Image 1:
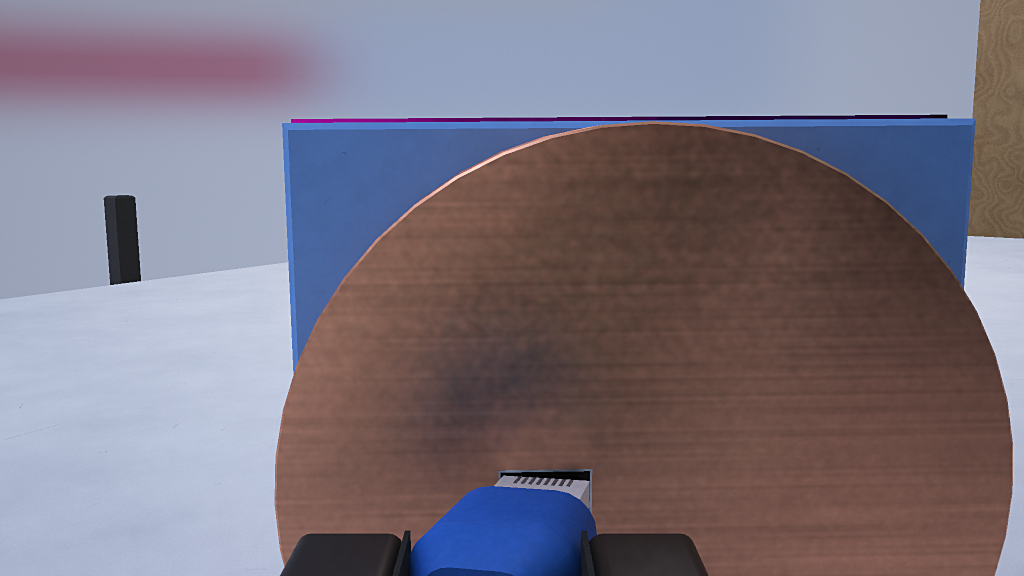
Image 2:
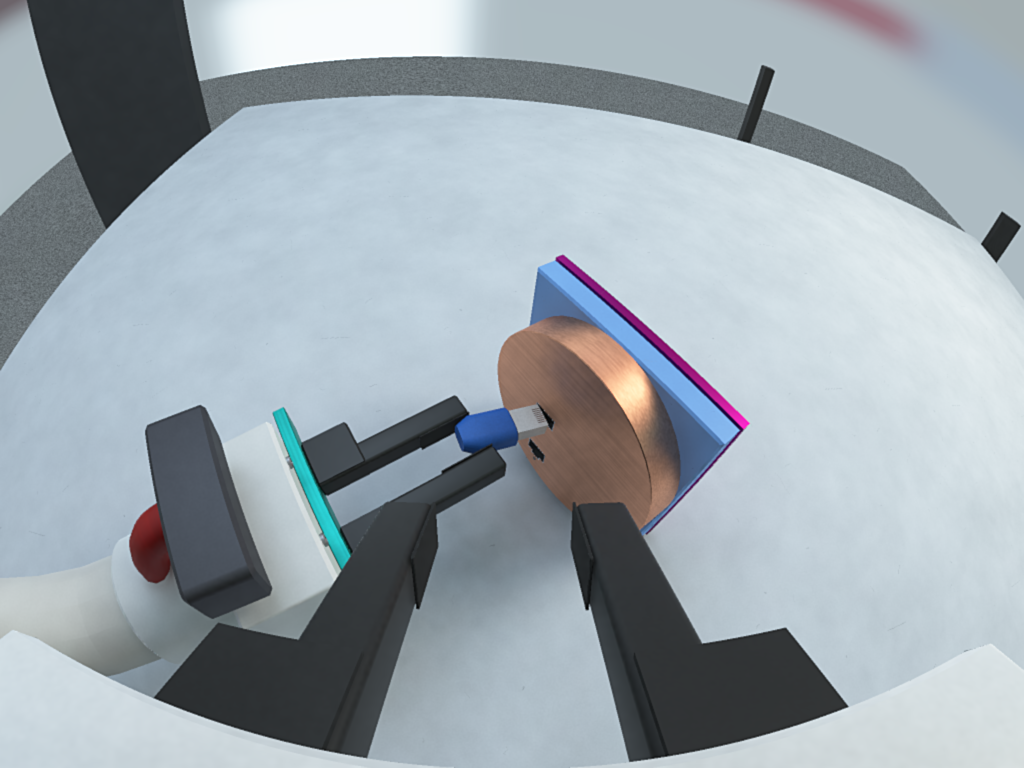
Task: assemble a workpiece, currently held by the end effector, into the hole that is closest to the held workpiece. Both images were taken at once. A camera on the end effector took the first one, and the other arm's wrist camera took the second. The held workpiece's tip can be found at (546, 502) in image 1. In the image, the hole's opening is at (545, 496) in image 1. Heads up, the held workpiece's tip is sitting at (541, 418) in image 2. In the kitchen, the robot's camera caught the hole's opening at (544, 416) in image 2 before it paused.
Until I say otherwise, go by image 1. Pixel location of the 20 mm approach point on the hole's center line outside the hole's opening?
(556, 563)
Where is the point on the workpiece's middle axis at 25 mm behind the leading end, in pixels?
(505, 562)
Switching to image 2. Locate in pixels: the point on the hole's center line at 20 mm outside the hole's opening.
(507, 438)
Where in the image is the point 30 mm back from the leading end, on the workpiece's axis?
(477, 434)
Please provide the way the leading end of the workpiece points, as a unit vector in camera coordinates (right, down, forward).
[0.91, -0.19, 0.38]
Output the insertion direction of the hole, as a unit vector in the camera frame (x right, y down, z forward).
[0.81, -0.43, 0.40]
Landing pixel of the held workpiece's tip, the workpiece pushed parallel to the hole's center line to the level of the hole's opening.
(544, 416)
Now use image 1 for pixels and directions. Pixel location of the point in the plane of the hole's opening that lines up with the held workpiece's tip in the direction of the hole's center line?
(545, 497)
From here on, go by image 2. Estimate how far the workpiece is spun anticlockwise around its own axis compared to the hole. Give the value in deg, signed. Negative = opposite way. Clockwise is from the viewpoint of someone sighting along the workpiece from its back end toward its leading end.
0
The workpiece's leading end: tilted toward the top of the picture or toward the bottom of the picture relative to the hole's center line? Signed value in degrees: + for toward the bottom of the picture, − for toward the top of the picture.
+15
